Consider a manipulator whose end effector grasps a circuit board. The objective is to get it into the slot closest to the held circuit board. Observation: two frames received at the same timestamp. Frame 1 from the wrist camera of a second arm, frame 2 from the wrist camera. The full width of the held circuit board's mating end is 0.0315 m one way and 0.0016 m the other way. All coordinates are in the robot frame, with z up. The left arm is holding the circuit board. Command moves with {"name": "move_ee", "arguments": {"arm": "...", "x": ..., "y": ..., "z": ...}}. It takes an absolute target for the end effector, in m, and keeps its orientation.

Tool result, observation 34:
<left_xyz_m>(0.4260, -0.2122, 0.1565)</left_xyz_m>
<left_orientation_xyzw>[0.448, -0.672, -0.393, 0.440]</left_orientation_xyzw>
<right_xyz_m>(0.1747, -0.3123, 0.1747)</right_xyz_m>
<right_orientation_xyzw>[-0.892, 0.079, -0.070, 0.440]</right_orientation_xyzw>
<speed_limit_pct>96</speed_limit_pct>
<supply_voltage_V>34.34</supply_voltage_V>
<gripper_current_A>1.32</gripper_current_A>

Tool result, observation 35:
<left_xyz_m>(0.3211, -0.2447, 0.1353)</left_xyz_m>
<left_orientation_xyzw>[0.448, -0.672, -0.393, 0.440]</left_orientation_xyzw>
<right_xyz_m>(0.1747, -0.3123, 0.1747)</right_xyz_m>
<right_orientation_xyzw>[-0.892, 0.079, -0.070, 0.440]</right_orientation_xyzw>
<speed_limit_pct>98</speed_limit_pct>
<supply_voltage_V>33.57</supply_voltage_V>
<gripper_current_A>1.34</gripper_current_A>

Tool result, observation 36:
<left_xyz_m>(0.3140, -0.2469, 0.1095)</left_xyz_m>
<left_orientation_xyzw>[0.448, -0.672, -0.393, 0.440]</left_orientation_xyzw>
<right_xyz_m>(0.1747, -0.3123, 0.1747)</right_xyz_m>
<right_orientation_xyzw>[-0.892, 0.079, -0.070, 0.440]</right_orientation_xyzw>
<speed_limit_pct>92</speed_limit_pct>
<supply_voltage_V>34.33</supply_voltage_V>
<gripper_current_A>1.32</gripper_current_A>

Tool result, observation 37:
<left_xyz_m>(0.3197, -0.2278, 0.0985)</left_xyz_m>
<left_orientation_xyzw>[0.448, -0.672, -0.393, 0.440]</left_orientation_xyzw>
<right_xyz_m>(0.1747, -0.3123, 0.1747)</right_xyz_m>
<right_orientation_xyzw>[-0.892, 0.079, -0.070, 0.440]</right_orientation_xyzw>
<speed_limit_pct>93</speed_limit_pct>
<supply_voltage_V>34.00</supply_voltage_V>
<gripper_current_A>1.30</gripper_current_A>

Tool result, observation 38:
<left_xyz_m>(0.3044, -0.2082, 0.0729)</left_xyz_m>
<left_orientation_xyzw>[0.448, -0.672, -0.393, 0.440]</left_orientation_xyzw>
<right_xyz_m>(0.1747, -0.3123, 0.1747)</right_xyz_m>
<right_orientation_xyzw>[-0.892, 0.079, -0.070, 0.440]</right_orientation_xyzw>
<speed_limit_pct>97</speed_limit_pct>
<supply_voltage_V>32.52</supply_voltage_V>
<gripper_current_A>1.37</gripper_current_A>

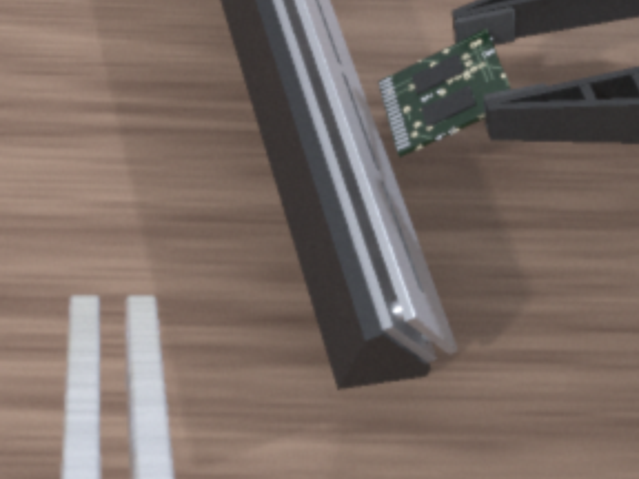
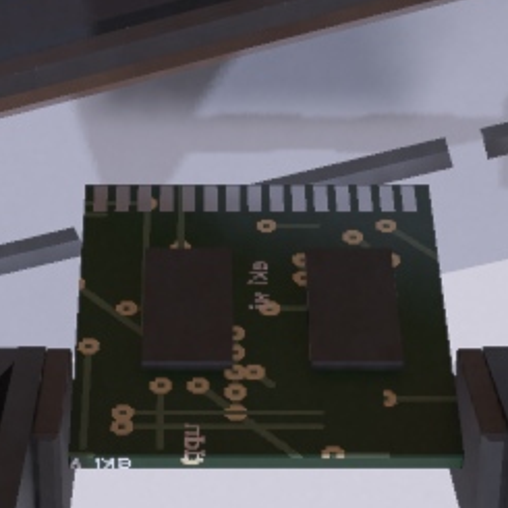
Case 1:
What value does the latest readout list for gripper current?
1.37 A
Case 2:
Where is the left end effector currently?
(0.3044, -0.2082, 0.0729)
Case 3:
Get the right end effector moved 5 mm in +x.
{"name": "move_ee", "arguments": {"arm": "right", "x": 0.1797, "y": -0.3123, "z": 0.1747}}
